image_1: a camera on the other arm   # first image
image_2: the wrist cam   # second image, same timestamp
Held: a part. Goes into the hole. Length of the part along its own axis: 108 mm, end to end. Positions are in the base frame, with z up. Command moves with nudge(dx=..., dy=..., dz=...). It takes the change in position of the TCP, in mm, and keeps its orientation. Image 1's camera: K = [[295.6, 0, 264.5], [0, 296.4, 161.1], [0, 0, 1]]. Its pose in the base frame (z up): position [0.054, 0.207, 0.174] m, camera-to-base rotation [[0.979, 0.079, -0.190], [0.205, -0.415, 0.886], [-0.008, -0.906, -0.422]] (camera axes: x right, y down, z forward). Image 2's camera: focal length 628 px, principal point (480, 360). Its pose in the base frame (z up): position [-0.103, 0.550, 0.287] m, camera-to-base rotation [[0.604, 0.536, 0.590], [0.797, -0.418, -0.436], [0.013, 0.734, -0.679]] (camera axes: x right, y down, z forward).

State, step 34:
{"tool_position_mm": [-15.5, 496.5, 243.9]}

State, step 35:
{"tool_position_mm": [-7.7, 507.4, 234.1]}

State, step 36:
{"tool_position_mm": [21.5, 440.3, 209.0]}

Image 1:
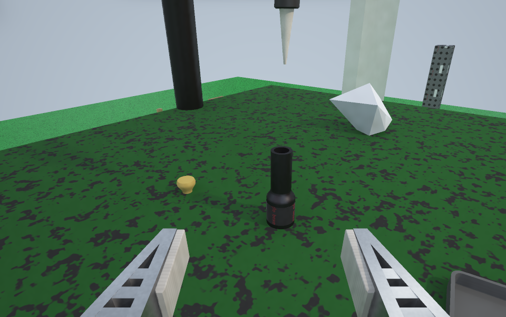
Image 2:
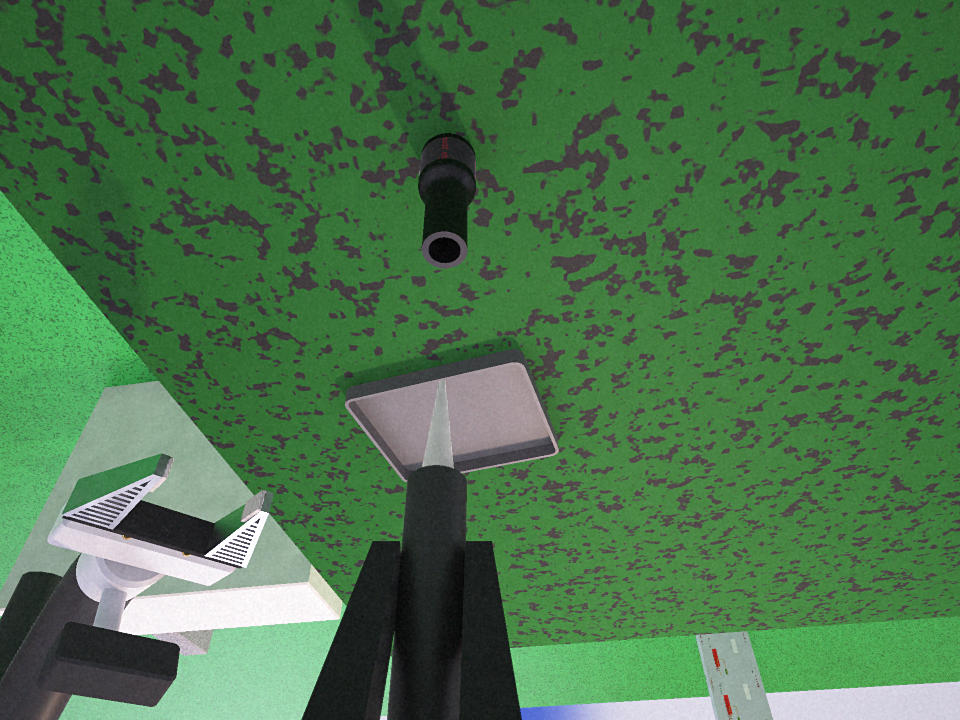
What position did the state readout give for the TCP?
[21.5, 440.3, 209.0]
